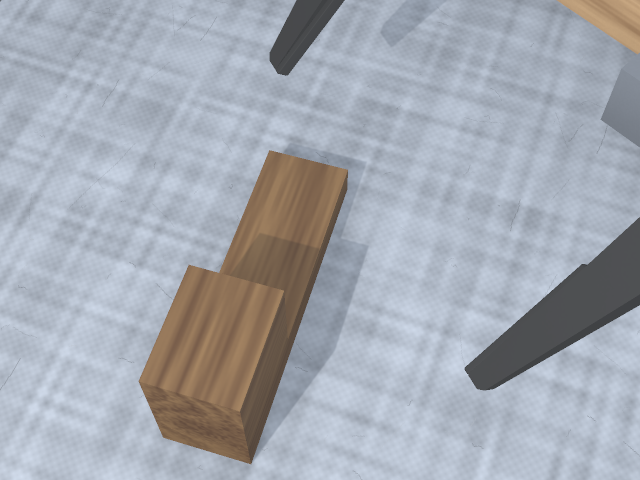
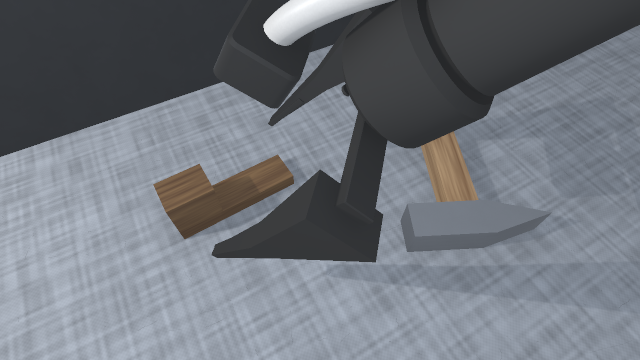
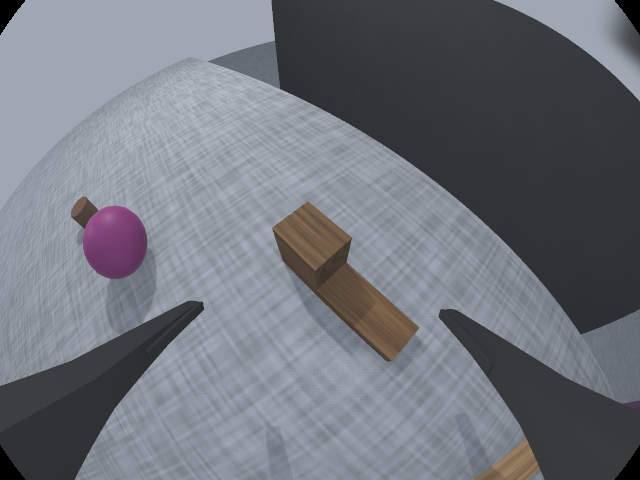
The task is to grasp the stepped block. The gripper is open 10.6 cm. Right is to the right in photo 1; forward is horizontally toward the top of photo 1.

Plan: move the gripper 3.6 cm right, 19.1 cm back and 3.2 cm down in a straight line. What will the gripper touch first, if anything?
The ball
